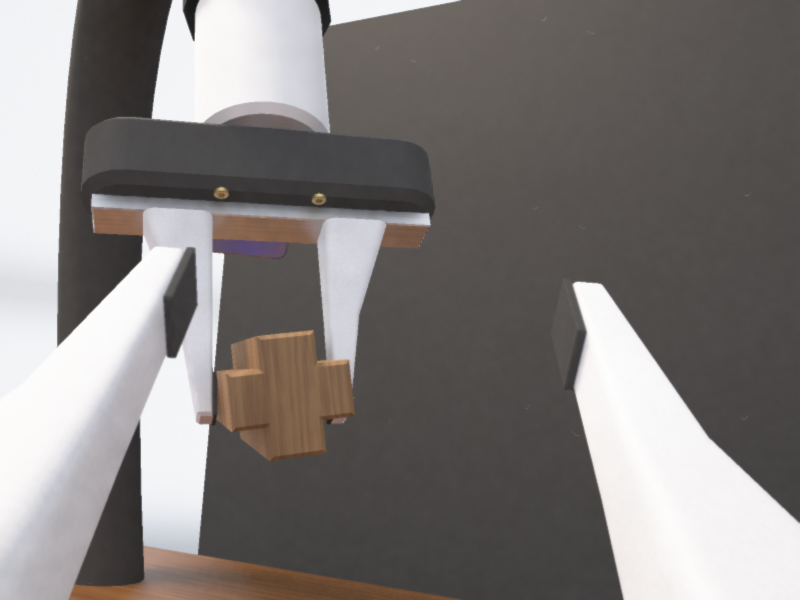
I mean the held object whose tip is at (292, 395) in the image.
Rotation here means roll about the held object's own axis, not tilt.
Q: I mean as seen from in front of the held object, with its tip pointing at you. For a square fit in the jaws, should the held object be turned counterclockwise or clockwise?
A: Clockwise

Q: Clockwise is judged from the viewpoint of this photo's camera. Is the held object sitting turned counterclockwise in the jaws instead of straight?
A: Yes

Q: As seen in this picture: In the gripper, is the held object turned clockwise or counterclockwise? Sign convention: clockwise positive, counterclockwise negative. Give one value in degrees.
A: -7
